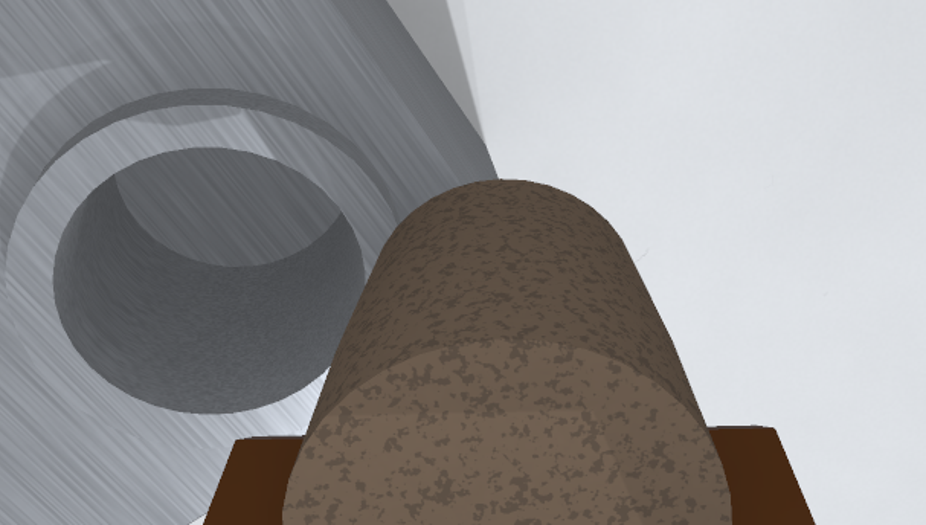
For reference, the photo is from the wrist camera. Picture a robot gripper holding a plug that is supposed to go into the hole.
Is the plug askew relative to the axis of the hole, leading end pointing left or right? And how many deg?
Right, 8°
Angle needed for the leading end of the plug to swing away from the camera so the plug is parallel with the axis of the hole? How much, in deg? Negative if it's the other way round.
-1
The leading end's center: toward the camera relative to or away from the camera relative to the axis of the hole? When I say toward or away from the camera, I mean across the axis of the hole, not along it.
Away
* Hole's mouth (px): (213, 287)
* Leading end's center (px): (504, 303)
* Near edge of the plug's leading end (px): (503, 179)
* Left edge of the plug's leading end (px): (369, 305)
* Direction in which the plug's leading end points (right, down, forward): [-0.03, -0.36, 0.93]
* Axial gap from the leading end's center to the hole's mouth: 7.3 mm
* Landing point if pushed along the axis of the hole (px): (494, 270)
